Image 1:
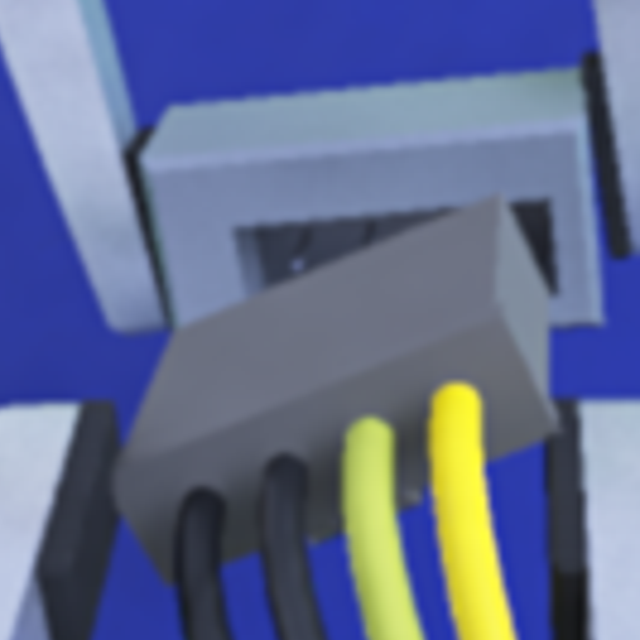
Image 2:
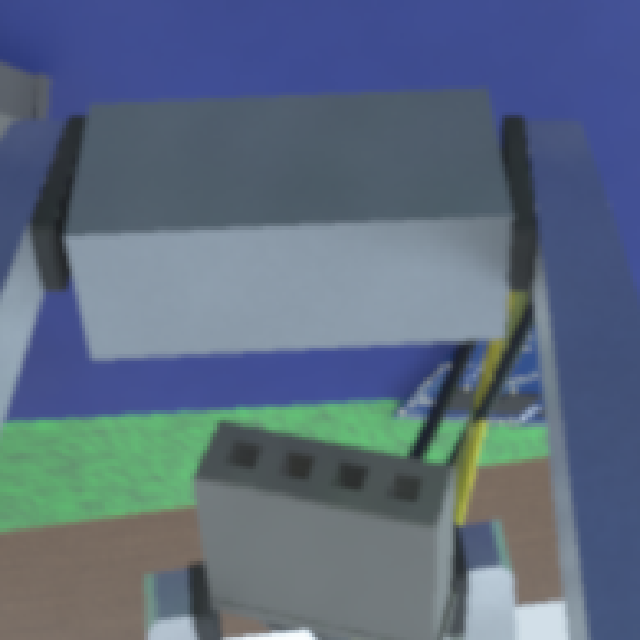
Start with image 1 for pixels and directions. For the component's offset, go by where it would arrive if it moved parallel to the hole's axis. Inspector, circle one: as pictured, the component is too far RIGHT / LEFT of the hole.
Left

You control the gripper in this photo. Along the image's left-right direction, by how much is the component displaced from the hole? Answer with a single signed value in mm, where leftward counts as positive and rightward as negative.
+2 mm

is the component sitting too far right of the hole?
no

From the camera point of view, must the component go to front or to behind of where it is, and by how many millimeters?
To behind, 5 mm

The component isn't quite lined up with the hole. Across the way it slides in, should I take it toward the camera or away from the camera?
away

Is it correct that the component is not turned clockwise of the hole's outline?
Yes

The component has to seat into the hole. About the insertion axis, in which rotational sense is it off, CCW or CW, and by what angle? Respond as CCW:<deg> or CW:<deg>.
CCW:18

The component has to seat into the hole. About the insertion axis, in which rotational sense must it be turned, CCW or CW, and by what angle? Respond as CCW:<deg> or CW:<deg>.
CW:18

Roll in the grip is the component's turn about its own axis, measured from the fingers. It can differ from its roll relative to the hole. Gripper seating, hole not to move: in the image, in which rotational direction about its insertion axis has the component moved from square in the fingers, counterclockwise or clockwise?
Counterclockwise

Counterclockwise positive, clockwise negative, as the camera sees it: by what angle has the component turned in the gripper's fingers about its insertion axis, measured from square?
24°

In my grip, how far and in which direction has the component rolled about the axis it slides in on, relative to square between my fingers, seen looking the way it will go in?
24° counterclockwise
